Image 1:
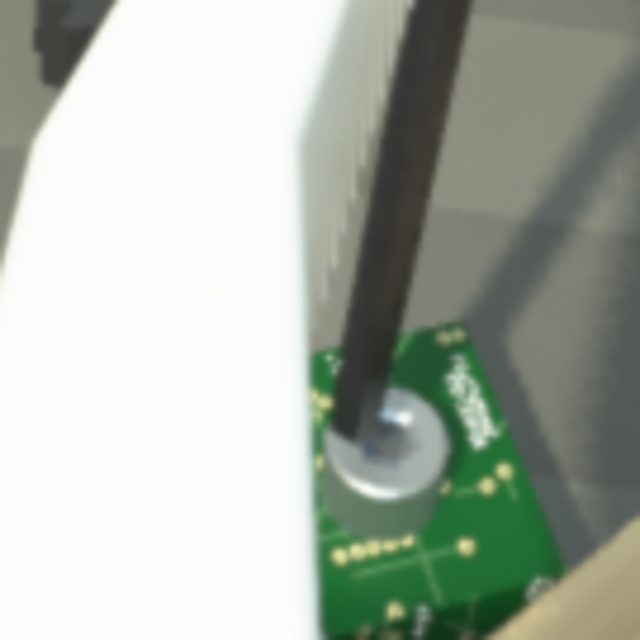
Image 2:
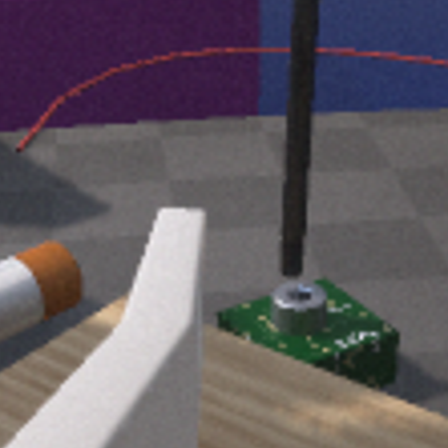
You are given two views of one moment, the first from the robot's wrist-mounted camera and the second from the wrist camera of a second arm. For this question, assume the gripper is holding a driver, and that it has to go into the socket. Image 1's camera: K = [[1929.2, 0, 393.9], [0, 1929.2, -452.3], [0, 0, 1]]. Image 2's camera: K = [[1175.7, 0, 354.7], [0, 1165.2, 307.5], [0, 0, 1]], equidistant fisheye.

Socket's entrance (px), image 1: [387, 438]
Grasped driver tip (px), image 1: [353, 422]
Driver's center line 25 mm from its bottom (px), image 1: [389, 246]
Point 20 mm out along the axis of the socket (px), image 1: [407, 304]
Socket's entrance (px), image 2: [300, 293]
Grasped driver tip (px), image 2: [291, 273]
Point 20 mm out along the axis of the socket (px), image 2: [301, 216]
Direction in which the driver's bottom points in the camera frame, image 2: [-0.07, 0.84, 0.55]
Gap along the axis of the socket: 3.5 mm
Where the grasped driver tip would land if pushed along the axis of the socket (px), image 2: [291, 286]
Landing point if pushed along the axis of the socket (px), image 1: [349, 445]

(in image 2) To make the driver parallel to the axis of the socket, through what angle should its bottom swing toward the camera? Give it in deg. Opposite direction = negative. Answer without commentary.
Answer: +2

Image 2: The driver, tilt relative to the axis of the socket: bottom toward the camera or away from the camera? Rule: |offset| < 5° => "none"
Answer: none

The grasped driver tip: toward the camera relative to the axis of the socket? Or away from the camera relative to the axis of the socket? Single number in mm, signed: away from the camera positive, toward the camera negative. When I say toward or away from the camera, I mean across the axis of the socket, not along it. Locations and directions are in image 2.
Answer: +3.3

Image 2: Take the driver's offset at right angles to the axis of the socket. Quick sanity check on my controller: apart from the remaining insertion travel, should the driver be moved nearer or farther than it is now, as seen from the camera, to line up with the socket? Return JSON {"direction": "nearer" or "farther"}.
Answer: {"direction": "nearer"}

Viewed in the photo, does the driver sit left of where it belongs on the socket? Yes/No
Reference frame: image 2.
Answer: Yes

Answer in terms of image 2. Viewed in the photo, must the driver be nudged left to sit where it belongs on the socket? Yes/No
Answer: No

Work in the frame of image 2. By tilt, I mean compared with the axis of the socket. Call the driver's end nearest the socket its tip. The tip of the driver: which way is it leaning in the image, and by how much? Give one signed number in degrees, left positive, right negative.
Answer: 2°
